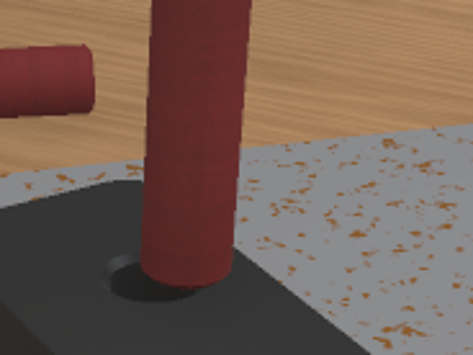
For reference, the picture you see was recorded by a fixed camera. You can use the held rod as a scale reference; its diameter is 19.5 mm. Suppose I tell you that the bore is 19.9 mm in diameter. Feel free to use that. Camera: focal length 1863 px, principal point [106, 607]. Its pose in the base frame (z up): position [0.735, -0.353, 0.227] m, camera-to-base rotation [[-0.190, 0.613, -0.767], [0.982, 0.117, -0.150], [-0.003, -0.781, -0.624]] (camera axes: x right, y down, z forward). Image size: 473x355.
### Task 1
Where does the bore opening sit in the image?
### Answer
[154, 275]
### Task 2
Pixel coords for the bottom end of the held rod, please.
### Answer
[185, 270]
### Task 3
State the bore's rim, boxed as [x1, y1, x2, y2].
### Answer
[108, 254, 199, 298]
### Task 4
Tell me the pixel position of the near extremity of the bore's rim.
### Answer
[153, 298]
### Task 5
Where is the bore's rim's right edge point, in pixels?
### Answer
[200, 276]
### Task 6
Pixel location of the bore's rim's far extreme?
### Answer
[154, 253]
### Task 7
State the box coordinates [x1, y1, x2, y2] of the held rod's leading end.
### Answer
[146, 252, 223, 289]
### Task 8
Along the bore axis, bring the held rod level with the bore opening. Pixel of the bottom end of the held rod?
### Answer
[184, 285]
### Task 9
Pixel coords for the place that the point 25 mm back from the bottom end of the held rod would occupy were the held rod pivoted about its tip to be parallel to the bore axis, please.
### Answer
[188, 161]
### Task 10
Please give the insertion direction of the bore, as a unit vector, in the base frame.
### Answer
[0.00, 0.00, -1.00]
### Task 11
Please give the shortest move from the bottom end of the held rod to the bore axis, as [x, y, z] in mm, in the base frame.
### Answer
[-3.1, -7.2, 0.0]
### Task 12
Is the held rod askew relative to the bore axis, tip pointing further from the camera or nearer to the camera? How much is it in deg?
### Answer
1° nearer
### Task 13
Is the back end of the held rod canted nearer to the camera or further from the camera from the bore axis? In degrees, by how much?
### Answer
1° further
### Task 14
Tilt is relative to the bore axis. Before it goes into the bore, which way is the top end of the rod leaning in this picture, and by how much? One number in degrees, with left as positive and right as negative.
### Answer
-2°
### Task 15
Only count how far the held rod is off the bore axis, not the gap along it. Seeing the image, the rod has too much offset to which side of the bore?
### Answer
The right
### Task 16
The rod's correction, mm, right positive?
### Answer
-6.7 mm
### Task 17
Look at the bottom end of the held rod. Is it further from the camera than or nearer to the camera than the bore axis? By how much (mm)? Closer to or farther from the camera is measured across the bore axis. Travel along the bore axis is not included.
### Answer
4.2 mm nearer
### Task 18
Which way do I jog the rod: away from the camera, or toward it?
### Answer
away
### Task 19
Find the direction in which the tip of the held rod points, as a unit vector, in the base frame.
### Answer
[0.02, -0.03, -1.00]
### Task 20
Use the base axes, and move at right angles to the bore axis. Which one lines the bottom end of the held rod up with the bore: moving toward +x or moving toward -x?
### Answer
-x
